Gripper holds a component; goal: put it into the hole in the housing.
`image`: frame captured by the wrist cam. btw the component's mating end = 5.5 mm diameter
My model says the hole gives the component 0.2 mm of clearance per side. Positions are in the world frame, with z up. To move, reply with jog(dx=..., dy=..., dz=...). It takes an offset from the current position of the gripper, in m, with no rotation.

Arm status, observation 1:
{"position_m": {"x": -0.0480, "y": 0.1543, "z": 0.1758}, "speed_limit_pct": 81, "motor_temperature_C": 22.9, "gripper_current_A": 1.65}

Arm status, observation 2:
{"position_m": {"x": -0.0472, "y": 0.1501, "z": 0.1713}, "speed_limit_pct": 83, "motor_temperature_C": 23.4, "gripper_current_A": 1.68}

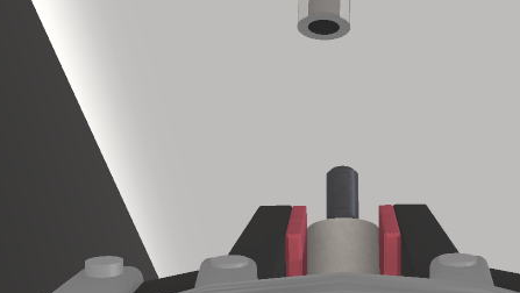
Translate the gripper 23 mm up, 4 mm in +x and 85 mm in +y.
jog(dx=0.0040, dy=0.0850, dz=0.0230)
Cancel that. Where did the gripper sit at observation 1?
{"x": -0.0480, "y": 0.1543, "z": 0.1758}
